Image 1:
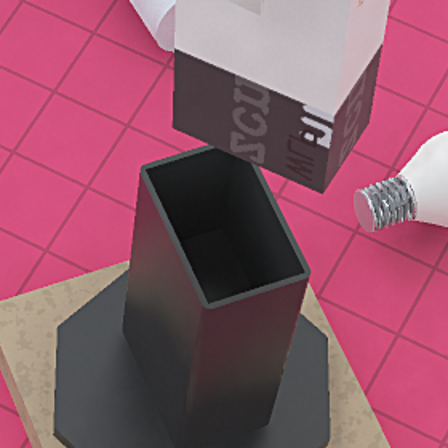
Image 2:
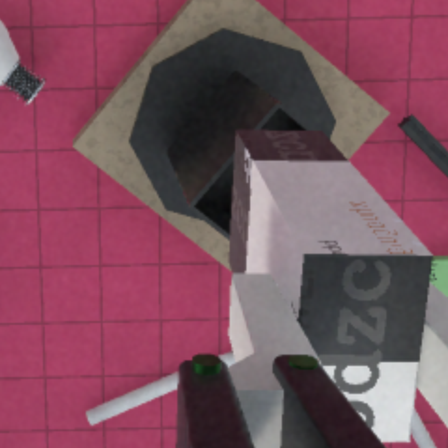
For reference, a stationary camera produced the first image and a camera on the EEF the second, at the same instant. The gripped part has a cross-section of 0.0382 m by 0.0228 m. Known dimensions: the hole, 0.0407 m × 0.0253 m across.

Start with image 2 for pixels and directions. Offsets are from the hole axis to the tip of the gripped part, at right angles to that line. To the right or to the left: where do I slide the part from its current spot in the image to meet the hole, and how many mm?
To the right, 5.4 mm
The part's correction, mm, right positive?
5.4 mm
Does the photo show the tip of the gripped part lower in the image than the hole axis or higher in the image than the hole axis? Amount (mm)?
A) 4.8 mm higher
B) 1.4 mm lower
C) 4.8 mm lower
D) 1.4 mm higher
A
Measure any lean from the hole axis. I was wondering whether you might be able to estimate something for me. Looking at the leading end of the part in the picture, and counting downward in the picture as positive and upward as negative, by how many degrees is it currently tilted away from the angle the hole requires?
-5°
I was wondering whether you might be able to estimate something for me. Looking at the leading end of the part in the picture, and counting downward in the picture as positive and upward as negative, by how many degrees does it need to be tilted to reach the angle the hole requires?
+5°
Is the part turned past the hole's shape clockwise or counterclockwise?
counterclockwise
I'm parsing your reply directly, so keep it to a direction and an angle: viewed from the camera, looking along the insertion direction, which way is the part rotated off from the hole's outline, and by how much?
counterclockwise 38°
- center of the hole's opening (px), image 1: (224, 220)
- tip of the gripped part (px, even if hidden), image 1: (270, 126)
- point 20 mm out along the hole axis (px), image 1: (232, 174)
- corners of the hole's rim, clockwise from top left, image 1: (145, 169), (239, 140), (305, 272), (208, 304)
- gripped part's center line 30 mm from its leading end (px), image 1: (278, 39)
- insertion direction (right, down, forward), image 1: [0.01, 0.42, 0.91]
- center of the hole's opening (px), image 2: (266, 182)
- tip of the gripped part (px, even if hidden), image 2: (273, 197)
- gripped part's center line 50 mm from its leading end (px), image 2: (315, 273)
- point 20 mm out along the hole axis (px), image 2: (280, 198)
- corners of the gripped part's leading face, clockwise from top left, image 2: (237, 131), (319, 131), (308, 260), (230, 259)
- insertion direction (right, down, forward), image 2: [0.01, -0.21, 0.98]
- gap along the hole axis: 36.3 mm
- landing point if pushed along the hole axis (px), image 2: (249, 167)
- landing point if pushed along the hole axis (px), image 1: (252, 212)
